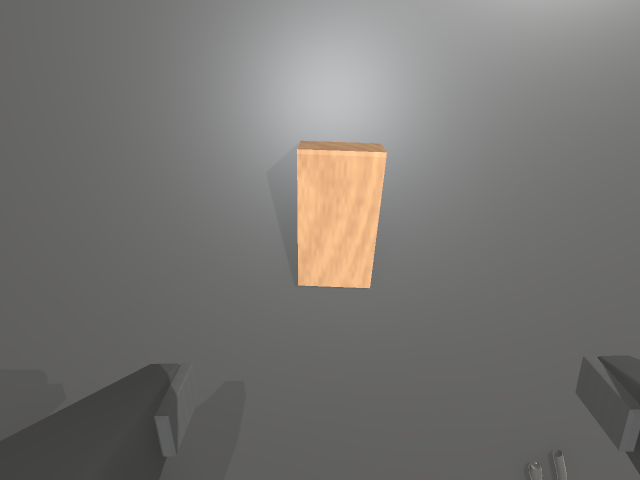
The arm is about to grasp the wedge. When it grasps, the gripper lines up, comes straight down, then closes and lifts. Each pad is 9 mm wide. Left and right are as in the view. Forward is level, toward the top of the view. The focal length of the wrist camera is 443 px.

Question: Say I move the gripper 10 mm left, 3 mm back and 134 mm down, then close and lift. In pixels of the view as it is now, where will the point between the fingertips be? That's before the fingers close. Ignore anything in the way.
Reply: (331, 198)

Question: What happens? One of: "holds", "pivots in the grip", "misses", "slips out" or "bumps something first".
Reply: holds
